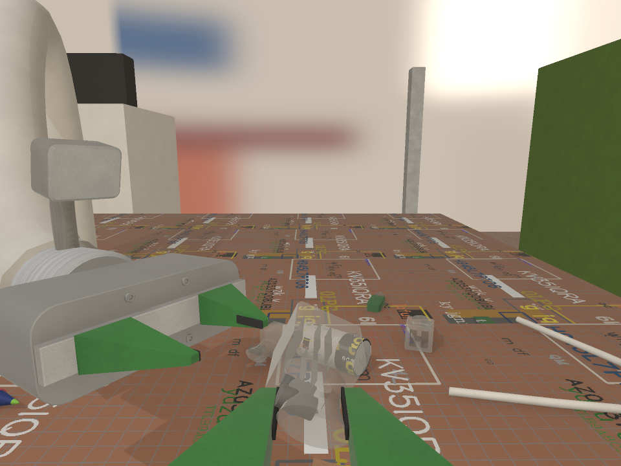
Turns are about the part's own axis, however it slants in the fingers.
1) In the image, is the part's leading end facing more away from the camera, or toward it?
Away
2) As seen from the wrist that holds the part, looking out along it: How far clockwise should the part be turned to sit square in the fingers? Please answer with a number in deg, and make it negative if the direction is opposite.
-25
